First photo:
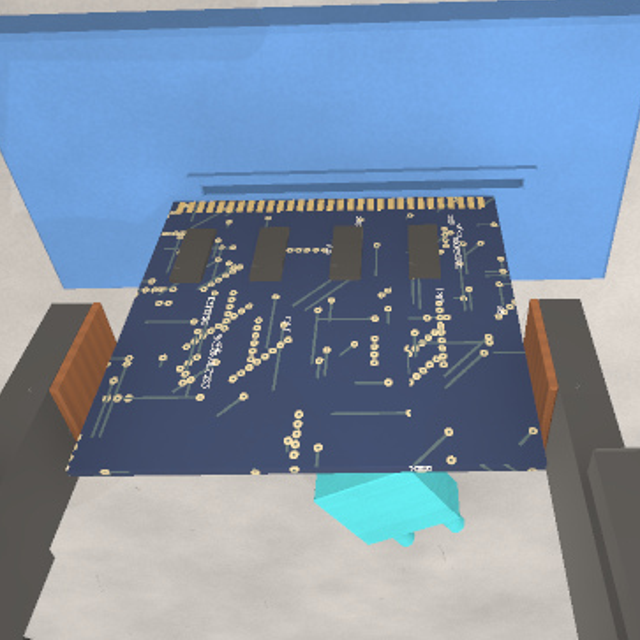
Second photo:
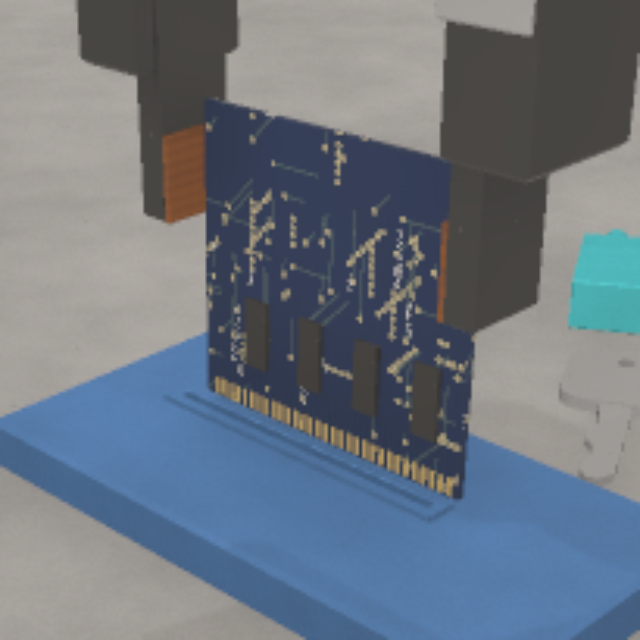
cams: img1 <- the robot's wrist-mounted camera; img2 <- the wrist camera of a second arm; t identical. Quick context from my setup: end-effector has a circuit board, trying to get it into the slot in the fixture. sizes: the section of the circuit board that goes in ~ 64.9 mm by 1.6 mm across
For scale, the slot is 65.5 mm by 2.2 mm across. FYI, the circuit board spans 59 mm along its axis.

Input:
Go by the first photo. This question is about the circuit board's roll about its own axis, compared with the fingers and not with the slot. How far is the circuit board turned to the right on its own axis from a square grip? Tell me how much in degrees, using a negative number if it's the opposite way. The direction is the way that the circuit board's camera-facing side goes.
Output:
0.0
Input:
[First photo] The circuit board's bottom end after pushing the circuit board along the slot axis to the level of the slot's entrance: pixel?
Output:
(334, 194)
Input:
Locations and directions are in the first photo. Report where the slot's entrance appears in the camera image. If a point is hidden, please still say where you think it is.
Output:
(361, 187)
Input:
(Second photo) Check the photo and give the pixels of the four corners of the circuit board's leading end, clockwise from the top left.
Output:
(212, 392), (217, 389), (457, 496), (452, 499)
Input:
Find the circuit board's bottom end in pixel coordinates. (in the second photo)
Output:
(326, 440)
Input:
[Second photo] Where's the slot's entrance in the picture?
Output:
(299, 444)
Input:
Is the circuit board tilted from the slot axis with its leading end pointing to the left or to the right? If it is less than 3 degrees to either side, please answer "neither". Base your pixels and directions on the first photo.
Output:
neither
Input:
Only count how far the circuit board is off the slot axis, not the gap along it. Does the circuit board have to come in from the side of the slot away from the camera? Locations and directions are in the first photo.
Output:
Yes
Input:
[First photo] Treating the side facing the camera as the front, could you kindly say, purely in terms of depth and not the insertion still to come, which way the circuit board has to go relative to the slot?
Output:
Toward the front
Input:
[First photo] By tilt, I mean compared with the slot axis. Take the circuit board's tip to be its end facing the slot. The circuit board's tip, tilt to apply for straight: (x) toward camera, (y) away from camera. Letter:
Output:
y
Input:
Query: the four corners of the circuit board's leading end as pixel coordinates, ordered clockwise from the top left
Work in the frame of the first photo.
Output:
(179, 200), (488, 195), (487, 201), (181, 207)
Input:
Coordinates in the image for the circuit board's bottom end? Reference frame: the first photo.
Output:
(333, 201)
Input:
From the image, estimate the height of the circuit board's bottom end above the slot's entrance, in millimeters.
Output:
2.2 mm
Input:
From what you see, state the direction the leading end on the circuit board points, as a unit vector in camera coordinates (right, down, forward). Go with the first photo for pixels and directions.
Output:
[0.00, -0.64, 0.77]
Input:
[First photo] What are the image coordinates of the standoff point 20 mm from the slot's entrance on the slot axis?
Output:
(356, 251)
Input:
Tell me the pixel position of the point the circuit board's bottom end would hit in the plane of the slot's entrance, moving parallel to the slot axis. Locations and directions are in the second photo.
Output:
(326, 451)
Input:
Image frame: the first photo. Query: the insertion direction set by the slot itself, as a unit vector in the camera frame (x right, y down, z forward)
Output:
[0.01, -0.61, 0.79]
